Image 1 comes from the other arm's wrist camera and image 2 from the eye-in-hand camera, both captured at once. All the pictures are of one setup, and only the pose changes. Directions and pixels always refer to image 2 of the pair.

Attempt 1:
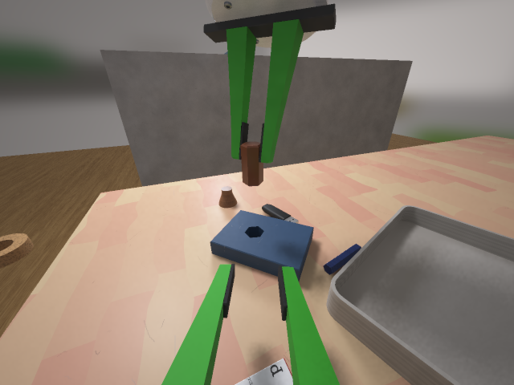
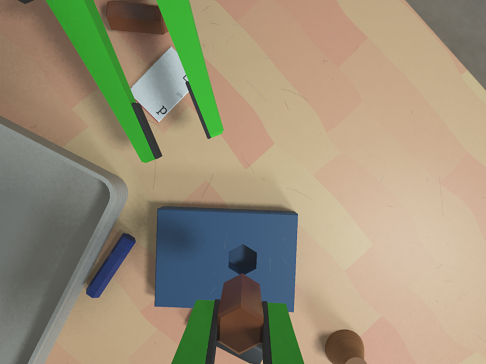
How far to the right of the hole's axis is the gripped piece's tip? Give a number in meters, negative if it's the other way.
0.0000
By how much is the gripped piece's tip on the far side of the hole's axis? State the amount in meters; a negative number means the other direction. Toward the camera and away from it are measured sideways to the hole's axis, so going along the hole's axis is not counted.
0.0000
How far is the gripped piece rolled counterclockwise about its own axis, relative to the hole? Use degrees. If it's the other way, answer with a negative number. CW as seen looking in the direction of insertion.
0
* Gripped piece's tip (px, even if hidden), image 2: (241, 292)
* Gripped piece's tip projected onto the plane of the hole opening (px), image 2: (242, 260)

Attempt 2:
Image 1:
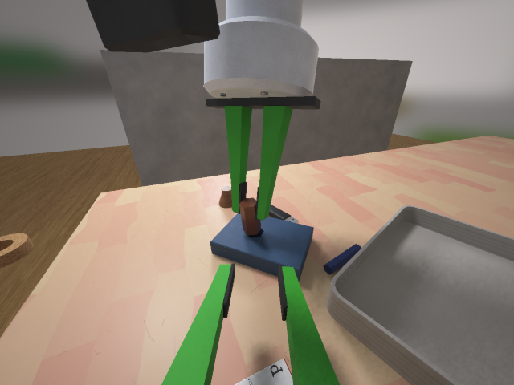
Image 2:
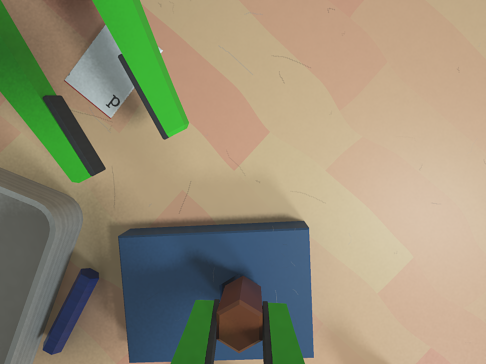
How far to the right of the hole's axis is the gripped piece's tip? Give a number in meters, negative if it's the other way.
0.0018
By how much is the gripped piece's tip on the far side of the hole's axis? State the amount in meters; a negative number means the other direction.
-0.0009
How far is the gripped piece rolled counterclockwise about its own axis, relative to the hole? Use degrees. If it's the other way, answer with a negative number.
-3
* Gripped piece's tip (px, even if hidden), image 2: (243, 295)
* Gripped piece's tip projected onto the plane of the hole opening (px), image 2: (243, 293)

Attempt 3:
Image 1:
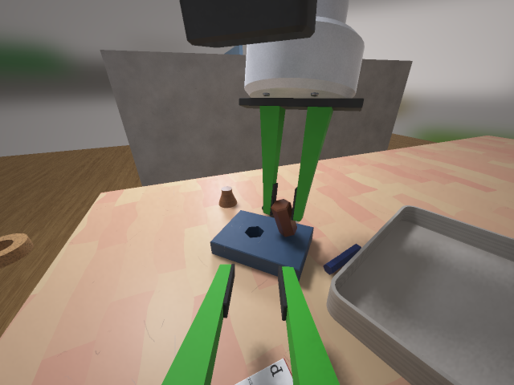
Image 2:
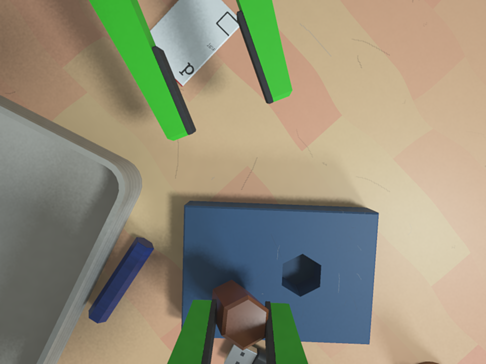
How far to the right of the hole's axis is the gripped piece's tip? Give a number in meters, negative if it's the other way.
-0.0325
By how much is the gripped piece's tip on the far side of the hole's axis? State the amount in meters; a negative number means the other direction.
0.0057
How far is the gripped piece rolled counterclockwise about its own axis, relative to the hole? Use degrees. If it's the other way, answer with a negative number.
-5
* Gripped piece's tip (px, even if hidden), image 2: (229, 300)
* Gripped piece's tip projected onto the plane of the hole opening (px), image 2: (229, 298)
